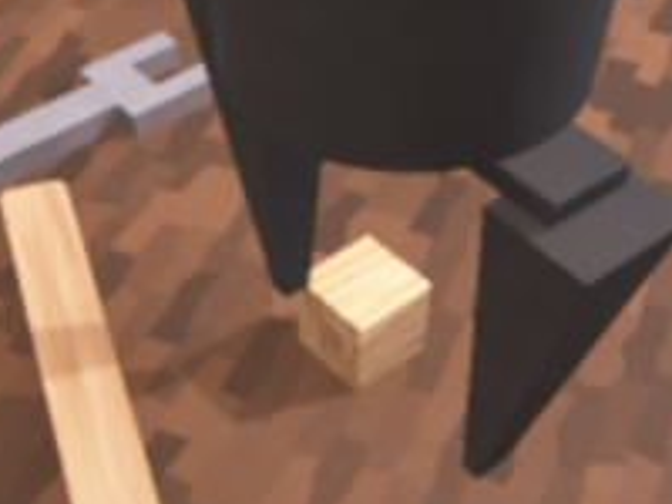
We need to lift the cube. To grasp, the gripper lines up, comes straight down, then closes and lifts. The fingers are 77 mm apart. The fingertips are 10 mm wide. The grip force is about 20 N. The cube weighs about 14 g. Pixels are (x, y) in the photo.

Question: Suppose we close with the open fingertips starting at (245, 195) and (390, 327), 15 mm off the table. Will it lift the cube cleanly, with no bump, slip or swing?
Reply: No
